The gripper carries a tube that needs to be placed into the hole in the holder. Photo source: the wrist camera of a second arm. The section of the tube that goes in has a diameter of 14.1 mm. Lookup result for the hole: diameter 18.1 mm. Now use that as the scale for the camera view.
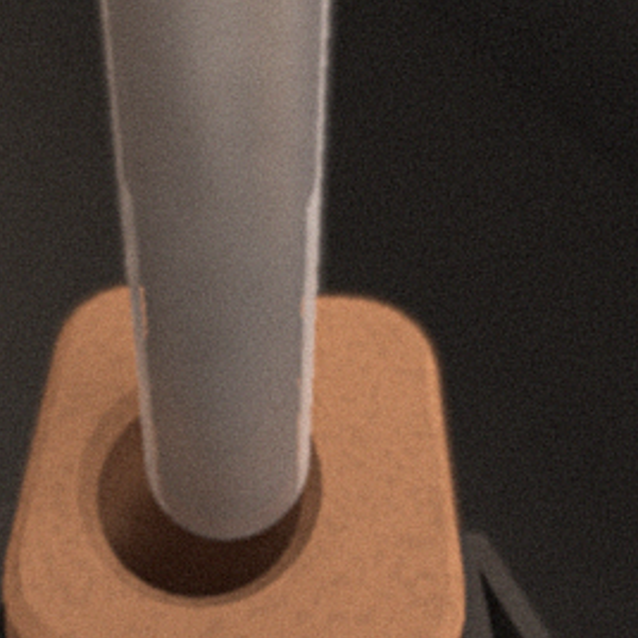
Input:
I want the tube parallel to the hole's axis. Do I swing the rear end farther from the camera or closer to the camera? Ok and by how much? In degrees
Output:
Farther, 7°
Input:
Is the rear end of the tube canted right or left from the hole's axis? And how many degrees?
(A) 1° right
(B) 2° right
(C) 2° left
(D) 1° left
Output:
C
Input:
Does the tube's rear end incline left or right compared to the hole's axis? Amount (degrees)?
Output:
Left, 2°
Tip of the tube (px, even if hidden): (227, 456)
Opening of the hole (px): (200, 475)
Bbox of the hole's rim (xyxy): [96, 383, 303, 585]
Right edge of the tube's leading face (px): (300, 457)
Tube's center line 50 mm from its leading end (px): (216, 19)
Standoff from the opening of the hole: 1.9 mm
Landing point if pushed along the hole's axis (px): (227, 471)
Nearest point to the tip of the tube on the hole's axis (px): (201, 461)
